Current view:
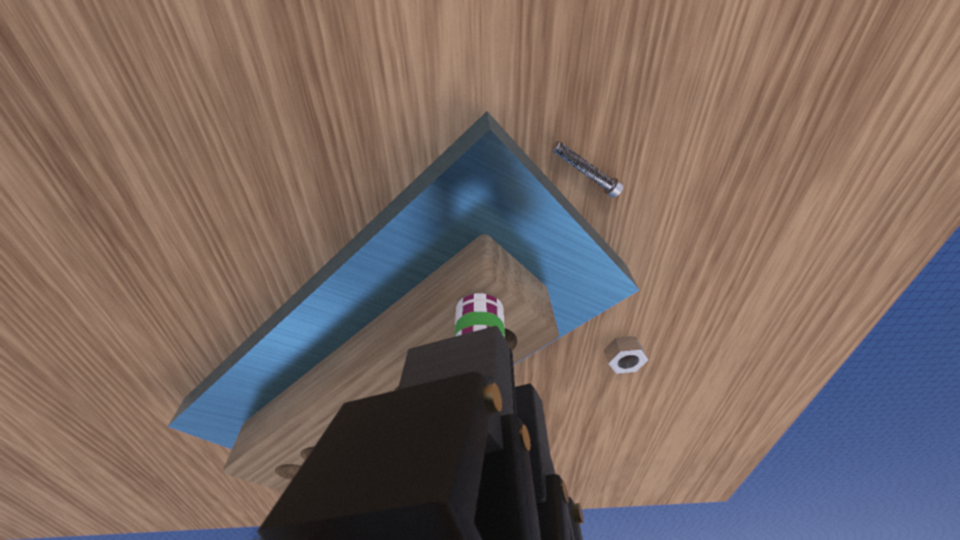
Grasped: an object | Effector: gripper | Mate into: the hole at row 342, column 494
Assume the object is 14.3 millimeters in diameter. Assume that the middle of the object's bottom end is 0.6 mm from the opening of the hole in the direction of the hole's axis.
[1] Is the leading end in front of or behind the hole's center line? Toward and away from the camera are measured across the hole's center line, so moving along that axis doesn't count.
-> In front
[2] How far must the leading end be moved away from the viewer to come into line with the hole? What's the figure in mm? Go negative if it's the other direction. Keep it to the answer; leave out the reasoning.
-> +16.4
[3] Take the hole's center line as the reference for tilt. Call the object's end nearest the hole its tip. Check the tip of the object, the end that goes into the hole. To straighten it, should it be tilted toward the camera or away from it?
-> Away from it
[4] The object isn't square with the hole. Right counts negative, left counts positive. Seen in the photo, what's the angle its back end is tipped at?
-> 3°
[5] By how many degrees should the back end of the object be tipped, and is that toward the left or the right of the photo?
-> 3°, toward the right.
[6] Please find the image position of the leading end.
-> (479, 309)
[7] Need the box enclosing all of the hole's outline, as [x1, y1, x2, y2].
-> [472, 327, 517, 357]
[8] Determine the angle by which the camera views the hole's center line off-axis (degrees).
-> 49 deg
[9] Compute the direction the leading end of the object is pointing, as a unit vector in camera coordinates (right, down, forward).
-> [0.00, -0.67, 0.74]
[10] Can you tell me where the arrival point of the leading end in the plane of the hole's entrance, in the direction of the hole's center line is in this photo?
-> (479, 307)
